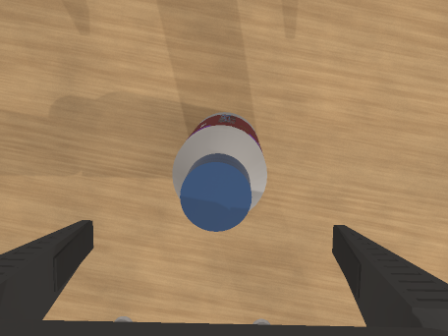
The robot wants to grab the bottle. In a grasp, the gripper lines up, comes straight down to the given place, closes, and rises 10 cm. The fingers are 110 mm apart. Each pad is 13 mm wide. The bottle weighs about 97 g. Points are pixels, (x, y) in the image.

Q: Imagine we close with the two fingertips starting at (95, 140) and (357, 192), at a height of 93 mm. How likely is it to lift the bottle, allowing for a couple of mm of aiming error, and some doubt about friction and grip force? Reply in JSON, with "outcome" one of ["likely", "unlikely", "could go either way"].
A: {"outcome": "likely"}
